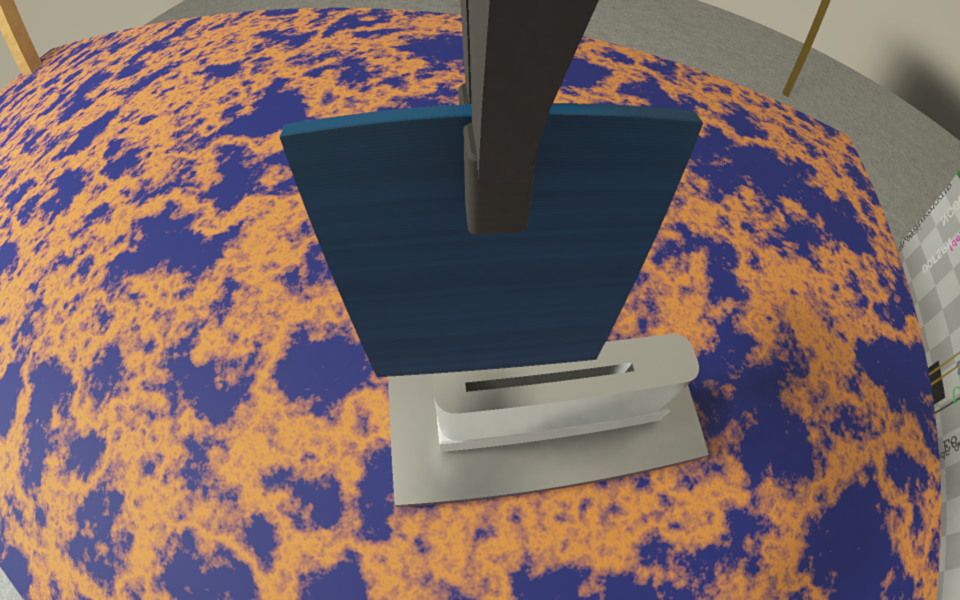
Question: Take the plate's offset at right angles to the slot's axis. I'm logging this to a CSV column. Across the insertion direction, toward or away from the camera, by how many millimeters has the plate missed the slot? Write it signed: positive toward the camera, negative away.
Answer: 17.1
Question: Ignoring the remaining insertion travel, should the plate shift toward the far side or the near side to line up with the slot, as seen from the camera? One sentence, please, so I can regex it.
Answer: It should shift toward the far side.
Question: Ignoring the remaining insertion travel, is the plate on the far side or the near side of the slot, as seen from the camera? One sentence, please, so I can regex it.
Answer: It is on the near side.
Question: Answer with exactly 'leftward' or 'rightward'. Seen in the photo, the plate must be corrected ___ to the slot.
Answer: rightward
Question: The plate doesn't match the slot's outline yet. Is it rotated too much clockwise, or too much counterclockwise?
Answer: It's rotated too much clockwise.
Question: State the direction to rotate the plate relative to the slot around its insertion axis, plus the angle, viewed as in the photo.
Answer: counterclockwise, 1.8°
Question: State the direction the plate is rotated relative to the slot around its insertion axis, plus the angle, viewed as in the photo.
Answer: clockwise, 1.8°
